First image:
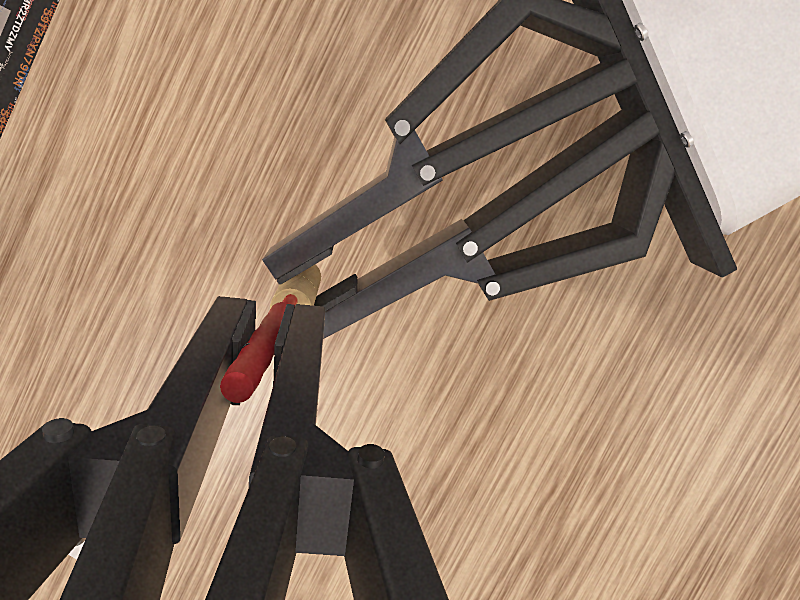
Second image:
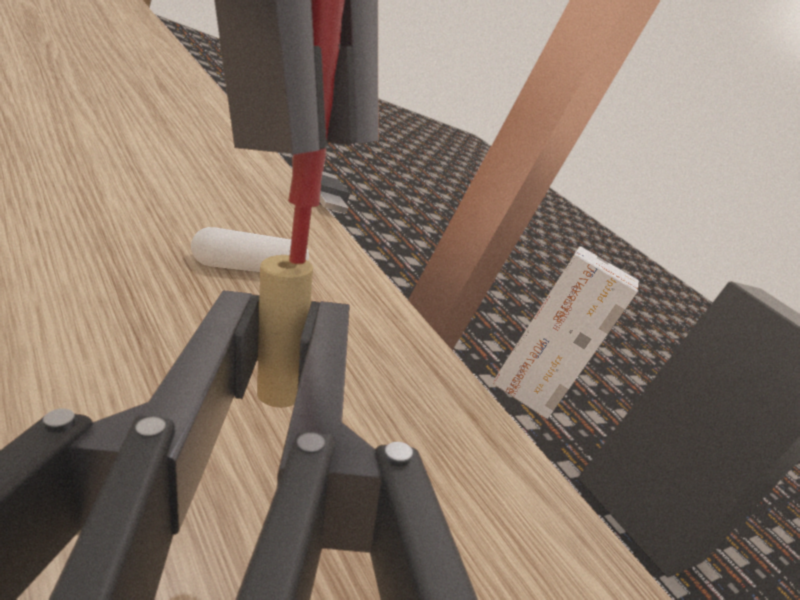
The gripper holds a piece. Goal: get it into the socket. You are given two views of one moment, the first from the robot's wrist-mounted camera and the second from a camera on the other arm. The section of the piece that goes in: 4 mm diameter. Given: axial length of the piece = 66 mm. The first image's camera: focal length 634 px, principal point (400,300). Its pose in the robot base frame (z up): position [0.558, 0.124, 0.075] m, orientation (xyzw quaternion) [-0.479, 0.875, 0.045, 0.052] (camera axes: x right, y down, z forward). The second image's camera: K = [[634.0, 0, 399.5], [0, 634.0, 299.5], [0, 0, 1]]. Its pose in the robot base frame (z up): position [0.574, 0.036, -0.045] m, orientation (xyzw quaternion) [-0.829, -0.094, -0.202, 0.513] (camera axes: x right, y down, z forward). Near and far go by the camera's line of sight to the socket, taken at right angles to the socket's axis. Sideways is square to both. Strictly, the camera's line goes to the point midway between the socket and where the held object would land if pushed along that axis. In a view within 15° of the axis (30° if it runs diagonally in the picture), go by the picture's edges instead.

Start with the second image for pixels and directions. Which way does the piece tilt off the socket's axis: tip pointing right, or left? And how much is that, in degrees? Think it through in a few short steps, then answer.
Tip at (297,261)
50 mm back along its center line: (322,37)
If it were straight, that would be at (309,36)
The difference has a component of 12.9 px right
At about 4.98 px/mm, that's 12.9 / 4.98 = 2.6 mm
Its back end leans asin(2.6 / 50) = 3° that way, so its tip points left
Final answer: Left, 3°
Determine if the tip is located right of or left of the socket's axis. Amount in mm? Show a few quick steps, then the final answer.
Tip at (297,261), socket at (287,264)
Gap along the axis ≈ 2.1 mm
Pushed straight in, it lands at (296,269)
Its miss has a component of 9.9 px right
Scale that way ≈ 4.21 px/mm
Offset = 9.9 / 4.21 = 2.4 mm
Final answer: Right, 2.4 mm
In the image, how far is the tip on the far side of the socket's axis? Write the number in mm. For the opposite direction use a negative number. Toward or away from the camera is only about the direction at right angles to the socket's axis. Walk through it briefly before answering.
The second image: tip at (297,261), socket at (287,264)
The first image: tip at (291,300), socket at (290,309)
Let g be the gap along the axis, d the offset away from the second image's camera, and s the offset to the right in the second image
s ≈ 2.4 mm
In the second image it looks 0.9 mm out along the axis: 0.91 g + 0.41 d = 0.9
In the first image it looks -2.4 mm out along the axis: 0.33 g + 0.83 d - 0.46 s = -2.4
Solving: g = 2.1 mm, d = -2.4 mm
Final answer: -2.4
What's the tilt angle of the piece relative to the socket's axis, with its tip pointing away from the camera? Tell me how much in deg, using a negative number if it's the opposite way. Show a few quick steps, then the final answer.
Tip at (297,261)
50 mm back along its center line: (322,37)
If it were straight, that would be at (309,36)
The difference has a component of 0.3 px farther from the camera
At about 0.48 px/mm, that's 0.3 / 0.48 = 0.6 mm
Its back end leans asin(0.6 / 50) = 1° that way, so its tip points closer to the camera
Final answer: -1
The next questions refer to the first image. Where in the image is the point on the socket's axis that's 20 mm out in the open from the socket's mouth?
(281,331)
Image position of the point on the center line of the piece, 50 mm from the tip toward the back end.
(254,359)
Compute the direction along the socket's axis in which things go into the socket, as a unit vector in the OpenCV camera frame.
[-0.04, -0.29, 0.95]
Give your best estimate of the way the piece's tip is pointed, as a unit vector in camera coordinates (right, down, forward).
[0.00, -0.26, 0.96]
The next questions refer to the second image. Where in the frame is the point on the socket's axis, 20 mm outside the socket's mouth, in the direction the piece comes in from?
(290,184)
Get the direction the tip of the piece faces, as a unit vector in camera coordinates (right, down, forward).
[-0.17, 0.89, 0.43]
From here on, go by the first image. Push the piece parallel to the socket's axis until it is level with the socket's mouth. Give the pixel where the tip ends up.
(291,298)
